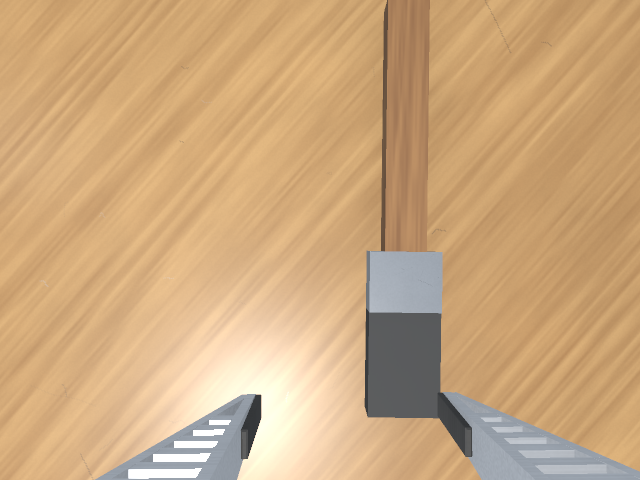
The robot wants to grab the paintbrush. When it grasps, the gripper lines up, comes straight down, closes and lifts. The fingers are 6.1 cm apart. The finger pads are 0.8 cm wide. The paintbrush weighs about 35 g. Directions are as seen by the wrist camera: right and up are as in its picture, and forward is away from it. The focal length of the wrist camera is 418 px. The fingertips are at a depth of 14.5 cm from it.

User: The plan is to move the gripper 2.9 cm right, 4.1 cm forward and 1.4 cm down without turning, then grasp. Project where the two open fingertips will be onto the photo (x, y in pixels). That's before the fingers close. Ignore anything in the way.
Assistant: [339, 401] and [476, 400]

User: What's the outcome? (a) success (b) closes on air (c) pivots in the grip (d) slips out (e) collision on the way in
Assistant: a
